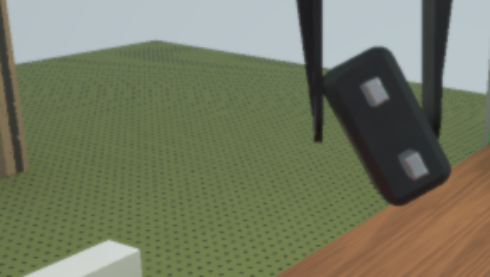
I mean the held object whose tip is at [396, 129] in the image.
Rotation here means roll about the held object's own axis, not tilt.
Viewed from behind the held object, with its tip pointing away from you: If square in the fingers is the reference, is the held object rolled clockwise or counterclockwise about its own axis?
Clockwise
